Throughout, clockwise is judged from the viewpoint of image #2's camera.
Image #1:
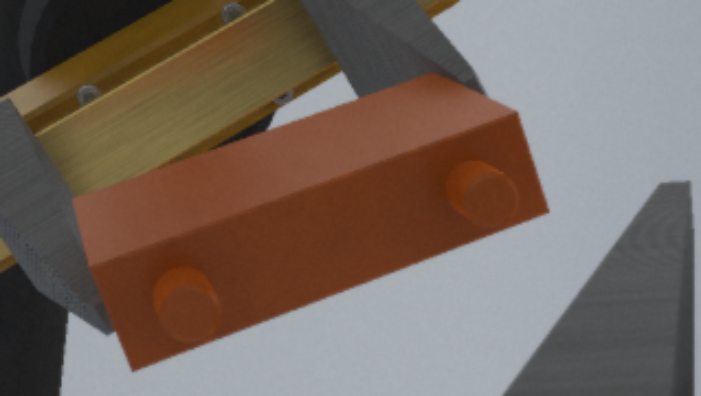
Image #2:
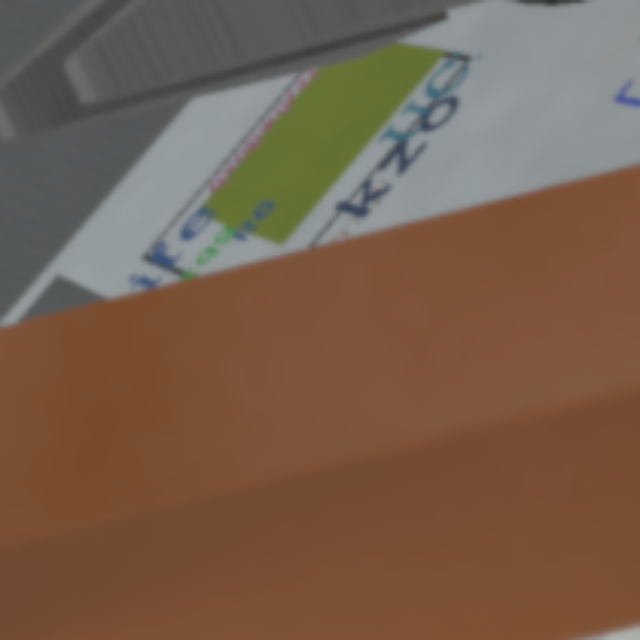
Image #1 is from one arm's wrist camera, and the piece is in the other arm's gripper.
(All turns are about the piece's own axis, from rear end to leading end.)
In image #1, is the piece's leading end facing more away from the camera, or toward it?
Toward
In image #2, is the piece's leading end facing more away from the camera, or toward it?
Away
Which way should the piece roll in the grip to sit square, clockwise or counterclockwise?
Clockwise
